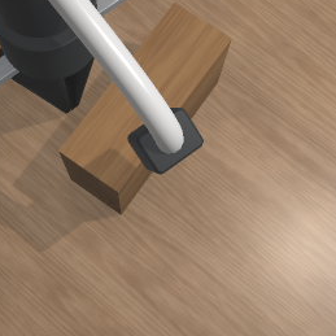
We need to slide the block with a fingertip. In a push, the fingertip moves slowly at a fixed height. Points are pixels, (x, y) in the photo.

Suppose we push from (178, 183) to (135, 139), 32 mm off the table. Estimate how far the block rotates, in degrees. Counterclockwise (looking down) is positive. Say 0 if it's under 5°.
-20
